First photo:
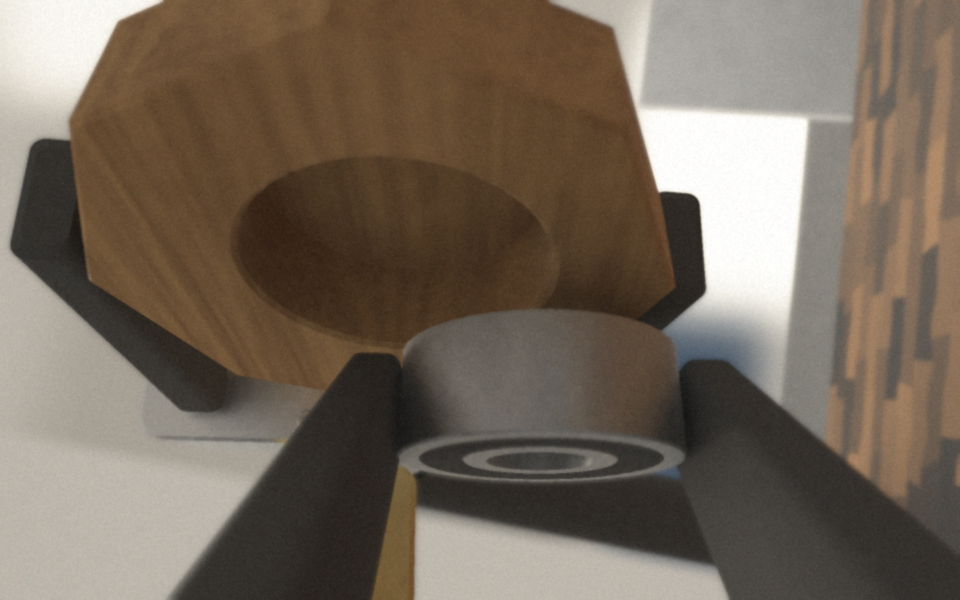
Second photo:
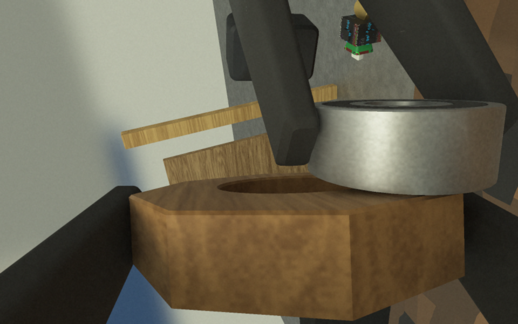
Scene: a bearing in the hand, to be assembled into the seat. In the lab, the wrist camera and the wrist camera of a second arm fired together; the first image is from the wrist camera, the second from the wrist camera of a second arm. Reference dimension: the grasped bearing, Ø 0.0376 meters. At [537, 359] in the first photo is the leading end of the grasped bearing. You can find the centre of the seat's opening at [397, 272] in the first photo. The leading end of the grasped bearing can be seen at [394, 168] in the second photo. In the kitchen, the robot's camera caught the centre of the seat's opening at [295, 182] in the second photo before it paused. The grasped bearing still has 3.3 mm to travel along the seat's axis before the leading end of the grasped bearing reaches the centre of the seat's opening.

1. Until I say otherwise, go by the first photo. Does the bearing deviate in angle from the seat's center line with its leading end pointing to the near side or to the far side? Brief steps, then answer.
If it were straight, the bearing would be seen about 62° from end-on
It's seen about 72° from end-on
Its back end leans 72 - 62 = 10° to the far side, so its leading end points to the near side
Answer: near side
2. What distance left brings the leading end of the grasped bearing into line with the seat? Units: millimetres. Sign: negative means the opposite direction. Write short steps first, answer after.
Leading end at [537, 359], seat at [397, 272]
Gap along the axis ≈ 3.3 mm
Pushed straight in, it lands at [536, 339]
Its miss has a component of 139.9 px right
Scale that way ≈ 7.53 px/mm
Offset = 139.9 / 7.53 = 18.6 mm
Answer: 18.6
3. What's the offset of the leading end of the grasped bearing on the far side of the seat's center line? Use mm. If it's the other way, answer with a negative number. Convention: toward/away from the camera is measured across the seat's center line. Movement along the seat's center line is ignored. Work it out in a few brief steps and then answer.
The first photo: leading end at [537, 359], seat at [397, 272]
The second photo: leading end at [394, 168], seat at [295, 182]
Let g be the gap along the axis, d the offset away from the first photo's camera, and s the offset to the right in the first photo
s ≈ 18.6 mm
In the first photo it looks 10.2 mm out along the axis: 0.82 g + 0.56 d - 0.08 s = 10.2
In the second photo it looks 2.1 mm out along the axis: 0.99 g - 0.1 d + 0.02 s = 2.1
Solving: g = 3.4 mm, d = 16.0 mm
Answer: 16.0
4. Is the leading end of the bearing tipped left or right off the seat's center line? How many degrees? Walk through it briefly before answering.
Leading end at [537, 359]
10 mm back along its center line: [539, 430]
If it were straight, that would be at [539, 427]
The difference has a component of 0.6 px right
At about 7.5 px/mm, that's 0.6 / 7.5 = 0.1 mm
Its back end leans asin(0.1 / 10) = 1° that way, so its leading end points left
Answer: left, 1°
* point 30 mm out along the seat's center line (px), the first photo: [372, 520]
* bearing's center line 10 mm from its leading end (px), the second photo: [397, 122]
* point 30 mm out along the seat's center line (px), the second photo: [289, 62]
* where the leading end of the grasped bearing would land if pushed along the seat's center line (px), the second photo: [395, 184]
